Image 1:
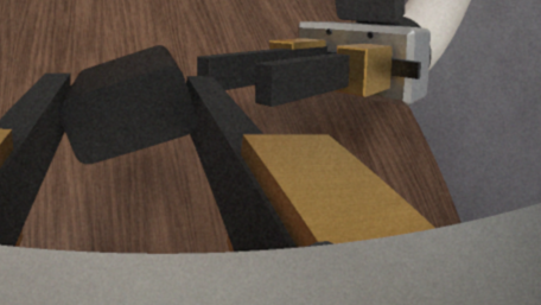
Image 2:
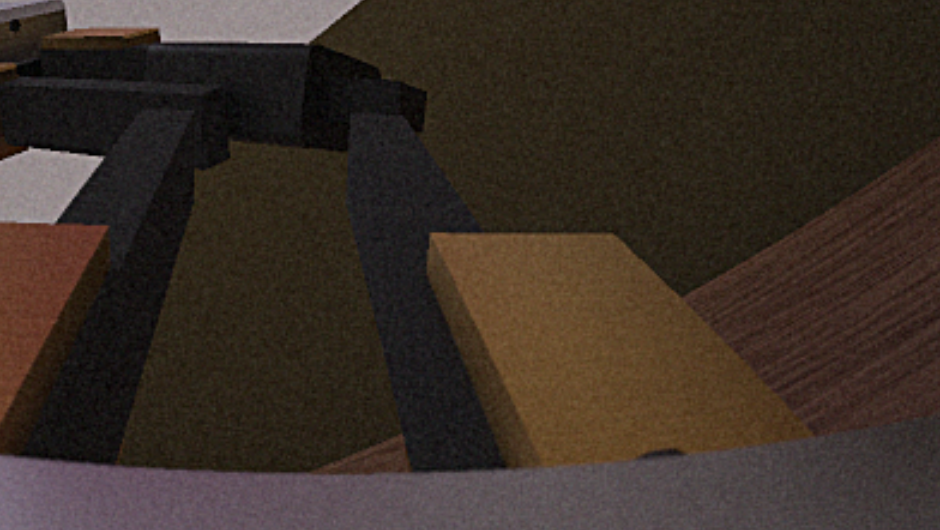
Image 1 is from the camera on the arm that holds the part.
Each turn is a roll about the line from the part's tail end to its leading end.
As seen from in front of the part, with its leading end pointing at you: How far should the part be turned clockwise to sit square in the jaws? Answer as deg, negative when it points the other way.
-20
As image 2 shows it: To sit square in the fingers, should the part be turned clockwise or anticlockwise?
Anticlockwise
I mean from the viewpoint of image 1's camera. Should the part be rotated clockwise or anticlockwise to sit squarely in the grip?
Clockwise
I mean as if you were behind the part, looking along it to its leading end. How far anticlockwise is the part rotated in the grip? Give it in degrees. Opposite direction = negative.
20
